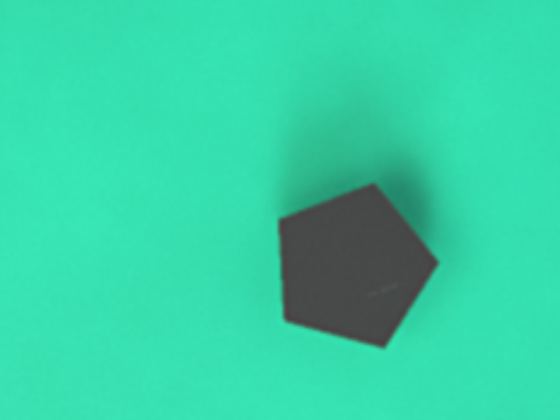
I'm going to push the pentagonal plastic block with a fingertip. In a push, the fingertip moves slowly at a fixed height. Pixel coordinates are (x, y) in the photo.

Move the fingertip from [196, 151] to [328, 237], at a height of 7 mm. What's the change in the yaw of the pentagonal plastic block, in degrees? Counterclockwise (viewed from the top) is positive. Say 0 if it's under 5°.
0
